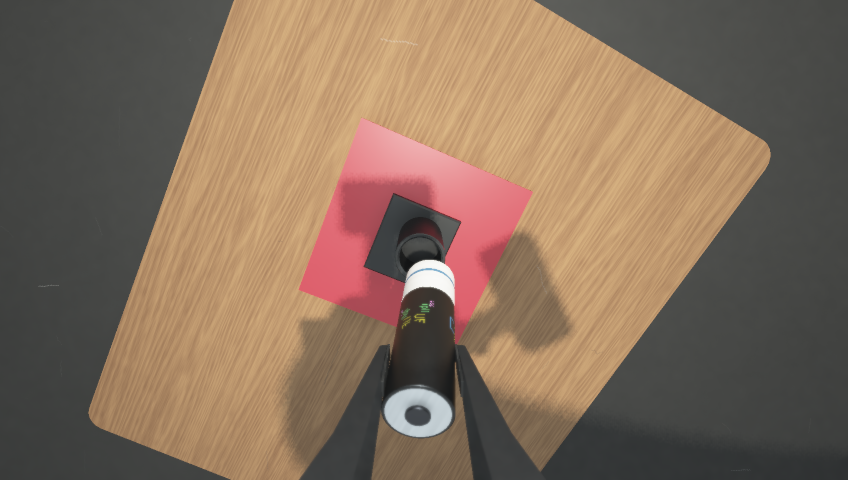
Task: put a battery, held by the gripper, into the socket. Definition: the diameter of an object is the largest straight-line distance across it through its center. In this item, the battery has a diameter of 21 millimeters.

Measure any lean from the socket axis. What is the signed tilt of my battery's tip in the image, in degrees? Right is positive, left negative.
4°
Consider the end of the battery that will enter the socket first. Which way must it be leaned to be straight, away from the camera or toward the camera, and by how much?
Away from the camera, 10°
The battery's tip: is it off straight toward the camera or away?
Toward, by 10°.
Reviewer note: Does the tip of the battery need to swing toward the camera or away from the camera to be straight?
The tip needs to swing 10° away from the camera.
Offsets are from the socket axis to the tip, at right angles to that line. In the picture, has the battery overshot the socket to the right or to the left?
It has overshot to the right.
